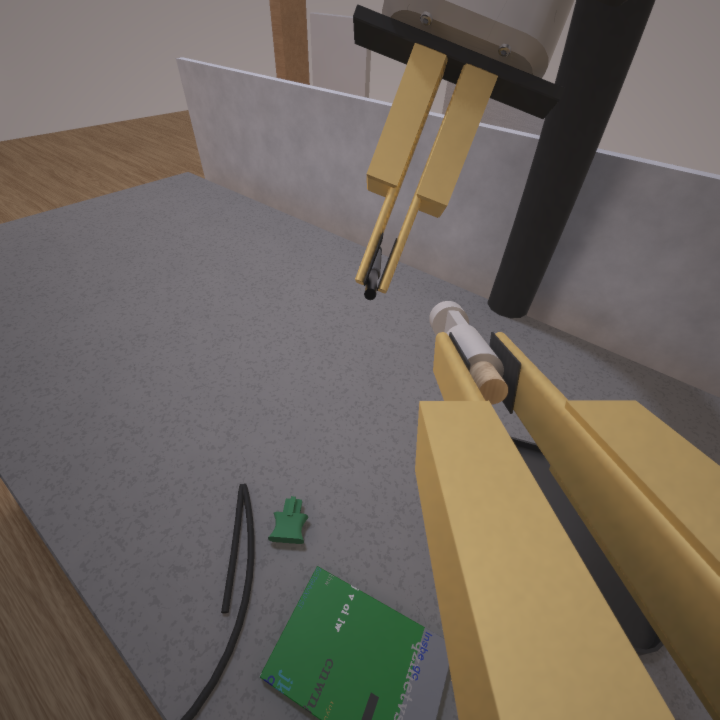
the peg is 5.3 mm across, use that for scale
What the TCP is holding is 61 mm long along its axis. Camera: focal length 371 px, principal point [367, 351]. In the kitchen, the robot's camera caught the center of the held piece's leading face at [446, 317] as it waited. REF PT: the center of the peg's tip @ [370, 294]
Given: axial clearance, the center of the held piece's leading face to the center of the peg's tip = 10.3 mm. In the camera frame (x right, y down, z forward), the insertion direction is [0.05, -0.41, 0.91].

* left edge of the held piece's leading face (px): [429, 320]
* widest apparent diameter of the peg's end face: 12 px
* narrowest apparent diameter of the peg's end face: 12 px
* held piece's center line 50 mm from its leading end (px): [481, 372]
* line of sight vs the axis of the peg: 16°
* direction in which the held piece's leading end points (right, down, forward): [0.00, -0.40, 0.92]
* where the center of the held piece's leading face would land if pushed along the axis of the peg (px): [442, 309]
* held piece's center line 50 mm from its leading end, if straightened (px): [472, 375]

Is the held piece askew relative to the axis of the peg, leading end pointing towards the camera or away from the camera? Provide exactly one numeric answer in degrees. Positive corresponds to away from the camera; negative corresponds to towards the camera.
0

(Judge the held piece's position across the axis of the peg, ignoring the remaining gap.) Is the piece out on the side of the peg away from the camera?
Yes

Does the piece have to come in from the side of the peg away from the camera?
Yes

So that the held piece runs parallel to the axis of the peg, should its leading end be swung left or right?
right
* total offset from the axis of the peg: 32.3 mm
